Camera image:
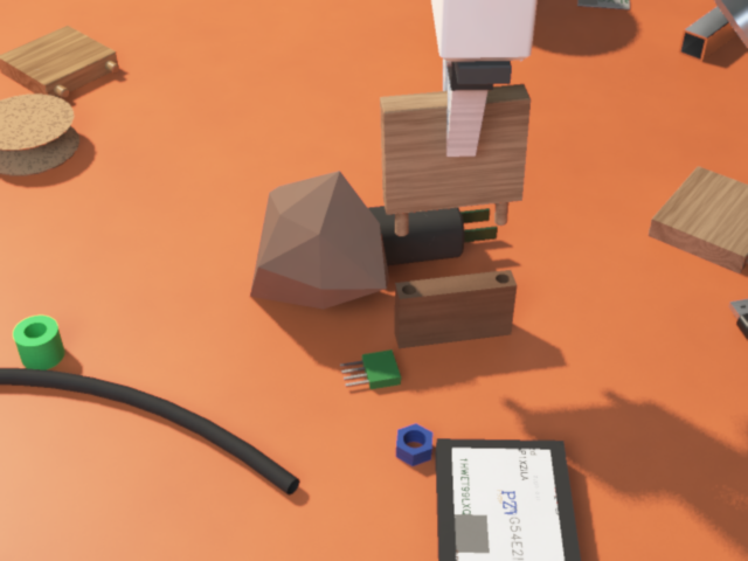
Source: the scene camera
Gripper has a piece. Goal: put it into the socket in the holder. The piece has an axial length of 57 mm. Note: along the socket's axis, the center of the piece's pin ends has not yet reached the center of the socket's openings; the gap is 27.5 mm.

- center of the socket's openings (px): (456, 284)
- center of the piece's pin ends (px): (451, 227)
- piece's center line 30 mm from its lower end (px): (453, 162)
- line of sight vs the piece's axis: 50°
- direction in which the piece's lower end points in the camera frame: [0.03, 0.74, 0.67]
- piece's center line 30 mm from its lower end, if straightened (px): (455, 161)
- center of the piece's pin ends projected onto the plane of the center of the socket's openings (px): (448, 282)
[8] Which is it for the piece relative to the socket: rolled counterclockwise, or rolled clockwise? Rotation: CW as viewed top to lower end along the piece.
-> clockwise
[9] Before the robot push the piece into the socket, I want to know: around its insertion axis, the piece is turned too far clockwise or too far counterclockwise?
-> Too far clockwise
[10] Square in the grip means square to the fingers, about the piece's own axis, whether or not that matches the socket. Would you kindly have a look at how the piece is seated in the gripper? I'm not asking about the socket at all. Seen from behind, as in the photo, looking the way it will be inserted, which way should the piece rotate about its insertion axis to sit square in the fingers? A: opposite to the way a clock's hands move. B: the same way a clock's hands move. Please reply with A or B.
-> B
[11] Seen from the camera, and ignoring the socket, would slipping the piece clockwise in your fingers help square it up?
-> Yes
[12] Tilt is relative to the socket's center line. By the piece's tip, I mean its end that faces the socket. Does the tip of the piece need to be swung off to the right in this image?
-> No.
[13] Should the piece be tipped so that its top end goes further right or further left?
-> right
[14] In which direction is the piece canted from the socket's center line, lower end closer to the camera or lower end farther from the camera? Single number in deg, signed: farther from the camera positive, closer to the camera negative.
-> 0
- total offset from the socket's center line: 3.3 mm
